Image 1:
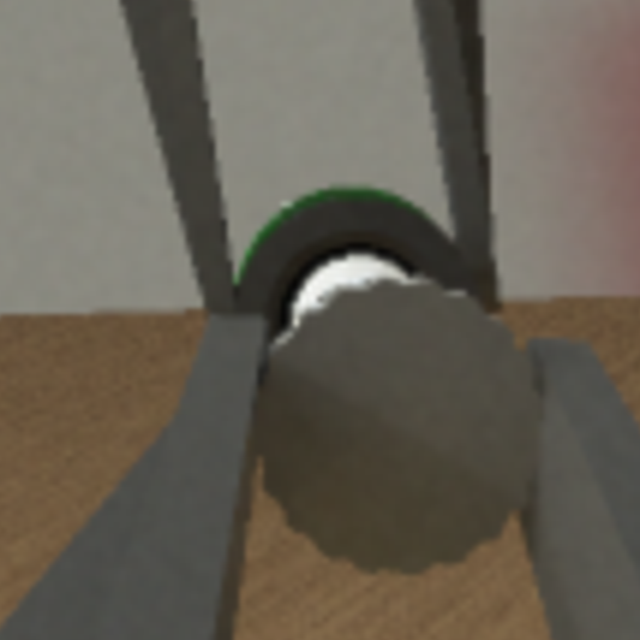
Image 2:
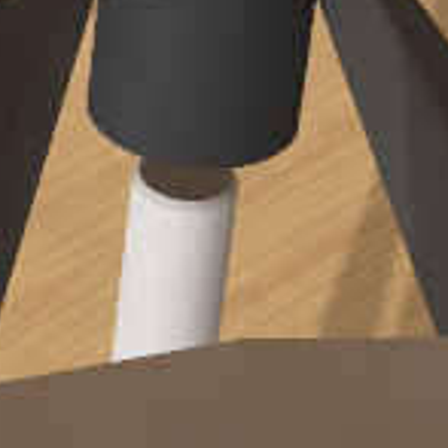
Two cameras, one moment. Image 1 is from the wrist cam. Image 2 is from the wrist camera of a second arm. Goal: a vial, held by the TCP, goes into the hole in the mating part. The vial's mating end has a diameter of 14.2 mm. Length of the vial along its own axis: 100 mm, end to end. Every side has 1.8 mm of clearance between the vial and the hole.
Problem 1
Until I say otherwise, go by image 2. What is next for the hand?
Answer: It's lined up and straight, so push it straight in.
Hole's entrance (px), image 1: (358,322)
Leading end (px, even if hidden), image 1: (360,323)
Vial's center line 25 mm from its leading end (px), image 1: (366,339)
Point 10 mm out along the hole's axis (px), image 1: (360,328)
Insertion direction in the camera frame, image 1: [-0.04, 0.10, 0.99]
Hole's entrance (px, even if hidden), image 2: (193,107)
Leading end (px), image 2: (186,172)
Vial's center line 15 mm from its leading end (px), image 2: (174,274)
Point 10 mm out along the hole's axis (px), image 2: (185,177)
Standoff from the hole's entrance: 0.89 cm
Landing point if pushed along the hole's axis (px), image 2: (194,109)
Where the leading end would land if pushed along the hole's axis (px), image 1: (358,318)
